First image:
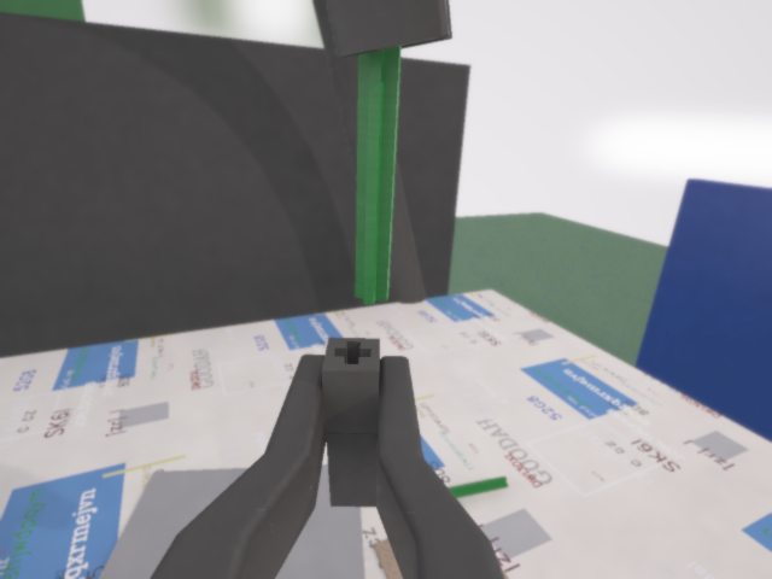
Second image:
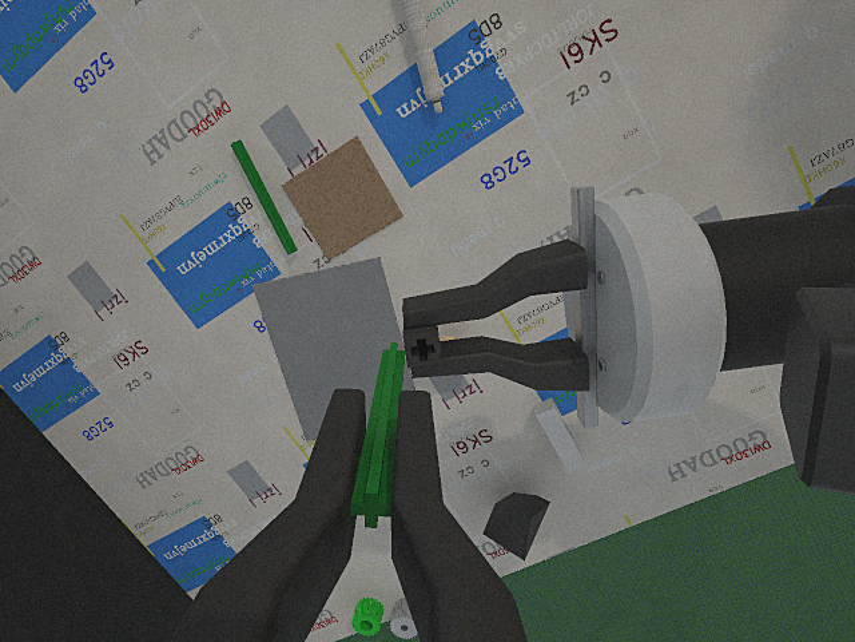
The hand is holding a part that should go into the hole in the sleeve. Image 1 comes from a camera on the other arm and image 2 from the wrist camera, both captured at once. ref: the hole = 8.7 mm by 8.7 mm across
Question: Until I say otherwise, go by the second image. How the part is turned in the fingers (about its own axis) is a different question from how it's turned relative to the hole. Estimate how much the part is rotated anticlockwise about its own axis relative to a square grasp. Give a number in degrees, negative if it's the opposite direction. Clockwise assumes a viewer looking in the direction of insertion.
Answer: -1
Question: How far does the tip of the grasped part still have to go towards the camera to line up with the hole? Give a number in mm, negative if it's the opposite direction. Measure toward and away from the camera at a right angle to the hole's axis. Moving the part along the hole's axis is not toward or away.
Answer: -2.4
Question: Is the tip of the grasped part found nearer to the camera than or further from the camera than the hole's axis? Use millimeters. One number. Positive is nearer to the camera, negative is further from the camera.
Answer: +2.4
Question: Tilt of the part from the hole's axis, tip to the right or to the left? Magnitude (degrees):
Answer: 0 degrees
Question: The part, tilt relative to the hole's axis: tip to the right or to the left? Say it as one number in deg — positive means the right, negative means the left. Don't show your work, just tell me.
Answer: 0
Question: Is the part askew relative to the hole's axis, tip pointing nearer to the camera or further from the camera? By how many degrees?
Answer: Further, 1 degree
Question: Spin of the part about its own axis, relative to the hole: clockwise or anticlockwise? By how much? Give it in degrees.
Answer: Clockwise, 10 degrees
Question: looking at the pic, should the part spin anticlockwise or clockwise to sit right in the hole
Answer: anticlockwise
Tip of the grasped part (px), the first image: (371, 296)
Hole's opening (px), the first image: (352, 352)
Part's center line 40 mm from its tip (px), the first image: (377, 120)
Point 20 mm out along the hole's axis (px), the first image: (350, 275)
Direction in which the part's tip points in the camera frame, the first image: [-0.04, 0.88, 0.47]
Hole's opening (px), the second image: (422, 350)
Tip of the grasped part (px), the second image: (394, 353)
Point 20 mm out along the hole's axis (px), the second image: (423, 373)
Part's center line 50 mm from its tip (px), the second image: (383, 428)
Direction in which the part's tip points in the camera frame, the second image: [-0.01, -0.30, 0.95]
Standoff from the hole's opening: 9.7 mm
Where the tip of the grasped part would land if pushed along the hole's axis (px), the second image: (395, 342)
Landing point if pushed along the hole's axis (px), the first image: (371, 330)
